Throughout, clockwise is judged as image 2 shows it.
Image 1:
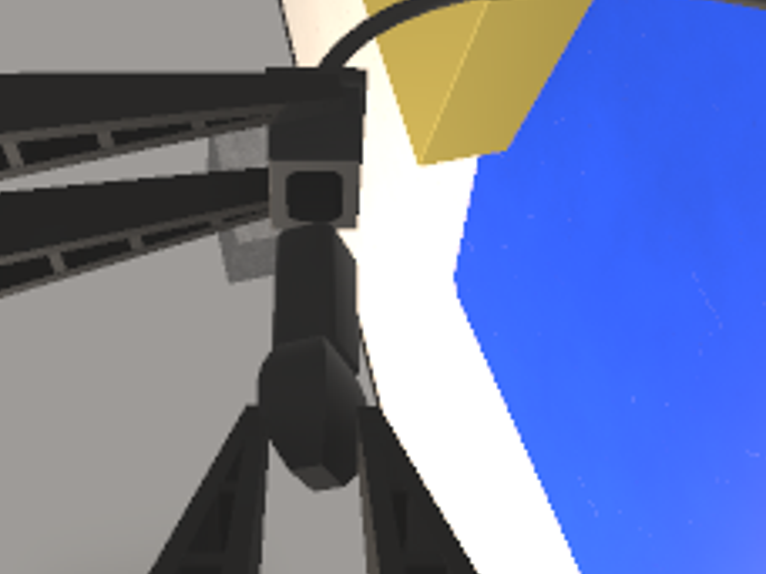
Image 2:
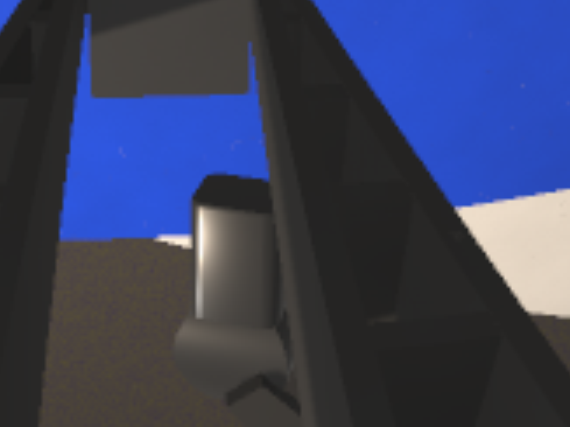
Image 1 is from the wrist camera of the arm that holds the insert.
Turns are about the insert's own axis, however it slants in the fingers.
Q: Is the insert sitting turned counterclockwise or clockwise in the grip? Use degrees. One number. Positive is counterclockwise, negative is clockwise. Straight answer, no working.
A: -23.3
